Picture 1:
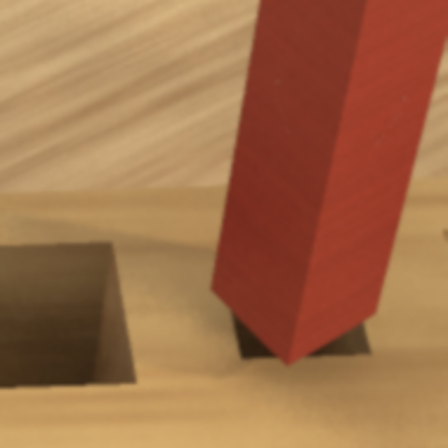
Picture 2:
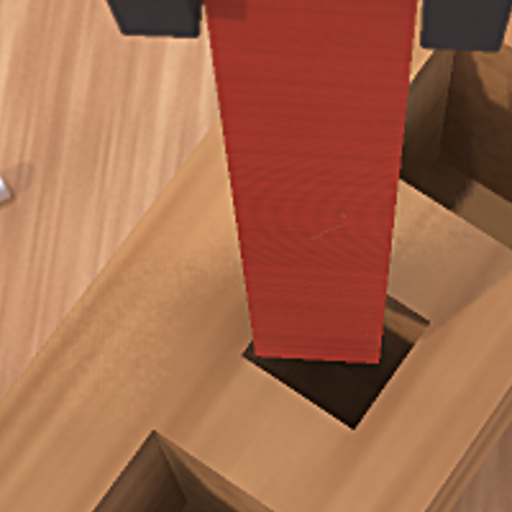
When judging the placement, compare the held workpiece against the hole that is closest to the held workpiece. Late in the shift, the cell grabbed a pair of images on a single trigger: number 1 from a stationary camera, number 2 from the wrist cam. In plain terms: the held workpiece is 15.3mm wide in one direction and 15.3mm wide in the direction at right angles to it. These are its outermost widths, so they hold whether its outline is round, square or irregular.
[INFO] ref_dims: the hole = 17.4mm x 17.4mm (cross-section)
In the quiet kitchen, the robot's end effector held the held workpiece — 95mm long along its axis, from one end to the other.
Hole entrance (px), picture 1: (294,305)
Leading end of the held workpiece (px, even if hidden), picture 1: (291,304)
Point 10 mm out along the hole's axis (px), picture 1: (305,258)
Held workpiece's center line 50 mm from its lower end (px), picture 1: (347,42)
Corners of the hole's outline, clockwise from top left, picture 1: (218,257), (345,253), (372,354), (240,359)
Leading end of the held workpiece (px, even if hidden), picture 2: (321,303)
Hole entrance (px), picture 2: (336,338)
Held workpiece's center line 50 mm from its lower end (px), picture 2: (319,118)
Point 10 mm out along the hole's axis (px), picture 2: (336,313)
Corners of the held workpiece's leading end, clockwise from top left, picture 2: (269,247), (380,254), (374,360), (261,353)
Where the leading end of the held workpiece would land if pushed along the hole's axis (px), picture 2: (321,315)
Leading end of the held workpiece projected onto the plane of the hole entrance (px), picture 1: (287,325)
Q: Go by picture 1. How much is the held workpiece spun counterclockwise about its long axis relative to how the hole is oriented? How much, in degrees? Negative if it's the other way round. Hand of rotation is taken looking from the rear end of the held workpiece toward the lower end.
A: 31
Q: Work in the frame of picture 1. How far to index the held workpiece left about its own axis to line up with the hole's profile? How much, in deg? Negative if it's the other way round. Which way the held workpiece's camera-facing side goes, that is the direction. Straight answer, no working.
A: 31
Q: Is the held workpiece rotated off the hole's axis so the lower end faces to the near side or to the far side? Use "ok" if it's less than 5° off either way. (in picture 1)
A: ok
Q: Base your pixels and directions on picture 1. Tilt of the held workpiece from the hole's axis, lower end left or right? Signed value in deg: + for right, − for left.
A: 1
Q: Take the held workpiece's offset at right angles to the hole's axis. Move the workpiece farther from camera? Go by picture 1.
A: Yes
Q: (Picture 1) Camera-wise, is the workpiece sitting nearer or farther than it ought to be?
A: nearer
